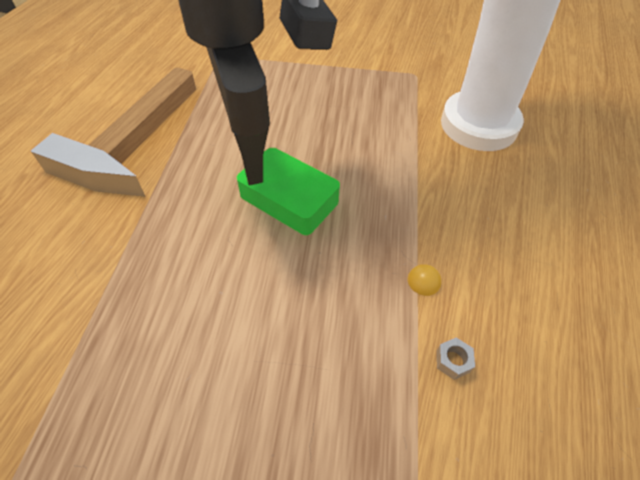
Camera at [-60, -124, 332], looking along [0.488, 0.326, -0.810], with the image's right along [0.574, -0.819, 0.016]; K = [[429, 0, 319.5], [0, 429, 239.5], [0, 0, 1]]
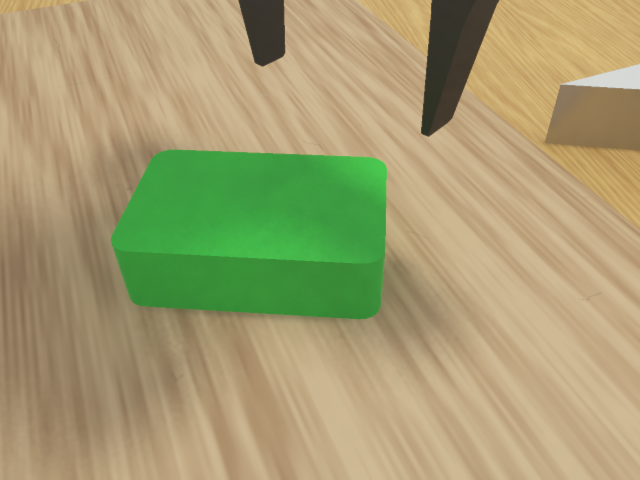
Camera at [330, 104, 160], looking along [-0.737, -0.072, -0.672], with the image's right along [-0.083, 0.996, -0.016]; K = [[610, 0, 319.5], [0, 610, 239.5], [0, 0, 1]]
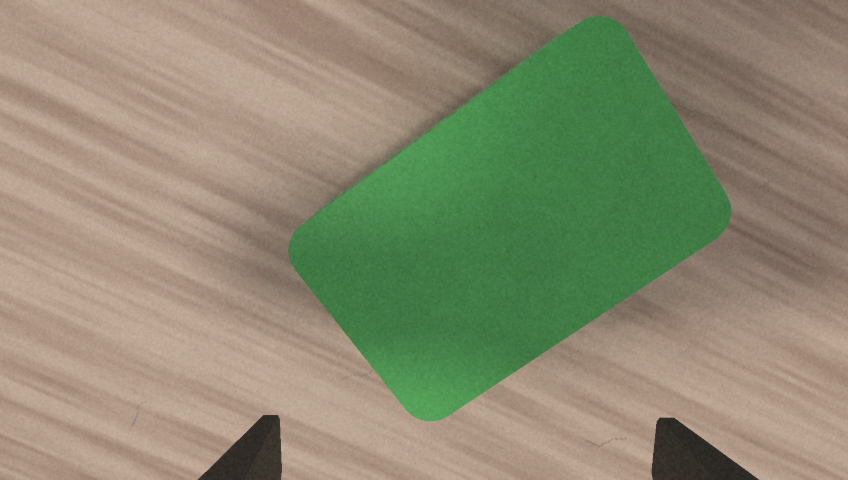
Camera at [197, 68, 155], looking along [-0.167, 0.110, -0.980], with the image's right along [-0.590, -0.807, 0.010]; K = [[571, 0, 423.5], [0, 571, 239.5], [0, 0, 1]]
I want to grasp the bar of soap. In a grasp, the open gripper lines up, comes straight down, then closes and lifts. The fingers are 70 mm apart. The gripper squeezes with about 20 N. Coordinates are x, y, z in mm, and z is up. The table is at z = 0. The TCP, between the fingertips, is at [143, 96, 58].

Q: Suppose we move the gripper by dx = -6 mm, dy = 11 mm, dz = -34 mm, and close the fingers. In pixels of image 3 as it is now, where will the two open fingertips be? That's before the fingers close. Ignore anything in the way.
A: [295, 411] and [575, 413]

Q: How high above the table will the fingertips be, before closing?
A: 24 mm

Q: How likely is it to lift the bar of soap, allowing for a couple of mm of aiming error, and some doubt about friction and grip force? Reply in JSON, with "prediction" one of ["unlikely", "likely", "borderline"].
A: {"prediction": "unlikely"}
